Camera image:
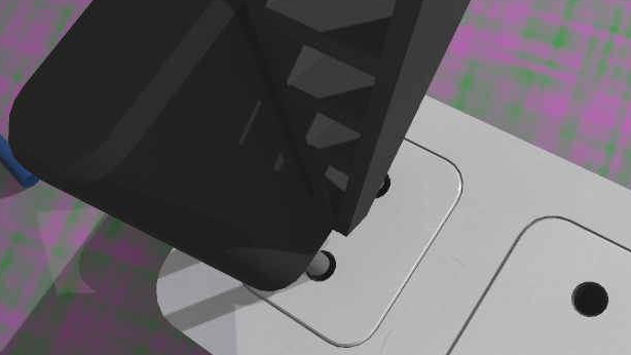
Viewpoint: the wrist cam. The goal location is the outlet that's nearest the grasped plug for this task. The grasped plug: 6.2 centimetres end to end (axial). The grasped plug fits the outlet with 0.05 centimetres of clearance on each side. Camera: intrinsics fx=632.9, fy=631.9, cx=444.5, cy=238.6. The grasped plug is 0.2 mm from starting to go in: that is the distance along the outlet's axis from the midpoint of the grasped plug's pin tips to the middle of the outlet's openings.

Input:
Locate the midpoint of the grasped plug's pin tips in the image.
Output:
(347, 223)
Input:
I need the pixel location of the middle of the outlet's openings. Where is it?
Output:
(348, 224)
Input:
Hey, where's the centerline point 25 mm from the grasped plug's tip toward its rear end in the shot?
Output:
(292, 169)
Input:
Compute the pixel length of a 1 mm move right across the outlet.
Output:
5.0
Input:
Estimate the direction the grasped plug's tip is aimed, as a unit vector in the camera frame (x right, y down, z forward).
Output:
[0.20, 0.31, 0.93]
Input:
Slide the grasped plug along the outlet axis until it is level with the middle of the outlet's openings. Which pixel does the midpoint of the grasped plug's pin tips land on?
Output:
(347, 223)
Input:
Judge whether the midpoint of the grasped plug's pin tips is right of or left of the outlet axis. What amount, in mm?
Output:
0 mm
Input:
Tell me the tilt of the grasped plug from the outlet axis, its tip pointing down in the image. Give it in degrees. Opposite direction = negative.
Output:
0
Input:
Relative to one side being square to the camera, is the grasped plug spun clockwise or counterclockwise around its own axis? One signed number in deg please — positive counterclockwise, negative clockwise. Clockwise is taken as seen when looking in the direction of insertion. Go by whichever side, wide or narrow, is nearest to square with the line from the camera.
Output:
+13
